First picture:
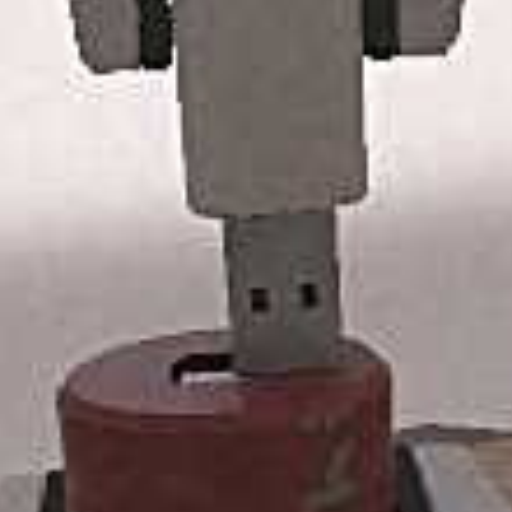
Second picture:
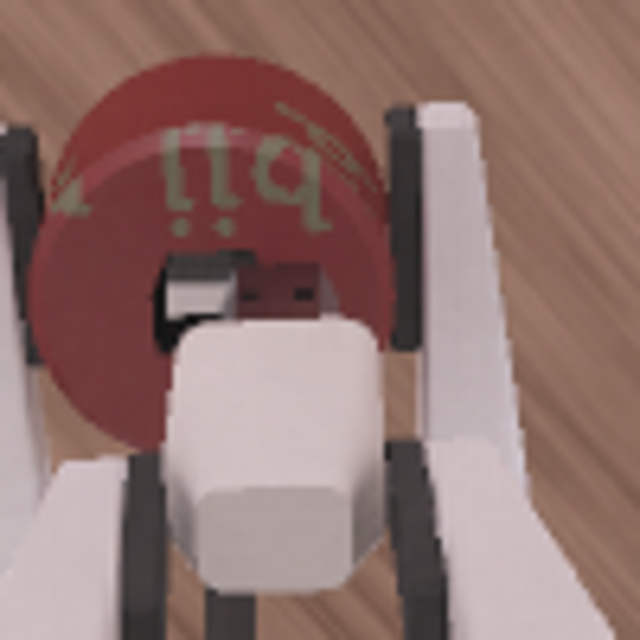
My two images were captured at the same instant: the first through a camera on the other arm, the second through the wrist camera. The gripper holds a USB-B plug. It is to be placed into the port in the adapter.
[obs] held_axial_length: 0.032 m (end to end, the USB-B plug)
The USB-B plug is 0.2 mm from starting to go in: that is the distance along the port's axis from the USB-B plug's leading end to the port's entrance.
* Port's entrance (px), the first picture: (223, 365)
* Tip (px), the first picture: (286, 361)
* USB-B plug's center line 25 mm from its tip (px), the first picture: (264, 13)
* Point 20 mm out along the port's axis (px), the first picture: (205, 94)
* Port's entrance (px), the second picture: (212, 303)
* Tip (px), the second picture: (281, 312)
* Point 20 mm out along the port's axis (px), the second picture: (201, 432)
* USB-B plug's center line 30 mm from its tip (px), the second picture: (274, 523)
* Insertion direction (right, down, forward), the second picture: [0.04, -0.50, 0.87]
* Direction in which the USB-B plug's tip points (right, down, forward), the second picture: [0.05, -0.50, 0.87]
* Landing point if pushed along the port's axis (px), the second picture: (281, 311)
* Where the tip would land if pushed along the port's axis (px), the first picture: (286, 363)
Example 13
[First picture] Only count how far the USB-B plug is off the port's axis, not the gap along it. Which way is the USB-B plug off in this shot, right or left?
It's off to the right.
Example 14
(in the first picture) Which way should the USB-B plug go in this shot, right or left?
It should go left.
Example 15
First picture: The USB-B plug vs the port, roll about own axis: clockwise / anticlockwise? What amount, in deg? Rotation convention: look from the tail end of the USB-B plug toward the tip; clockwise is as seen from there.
0°
